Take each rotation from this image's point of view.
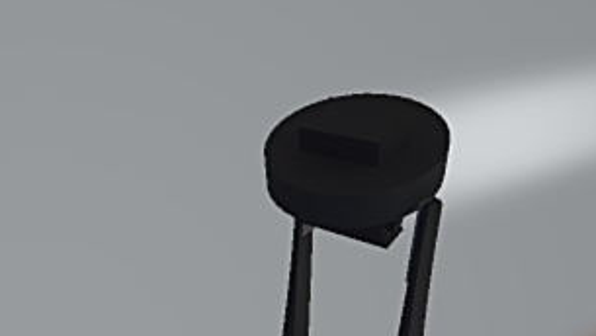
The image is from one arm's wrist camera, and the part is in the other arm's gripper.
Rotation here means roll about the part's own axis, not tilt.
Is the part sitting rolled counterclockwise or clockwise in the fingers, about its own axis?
counterclockwise
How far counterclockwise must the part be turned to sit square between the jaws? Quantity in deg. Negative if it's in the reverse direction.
-13
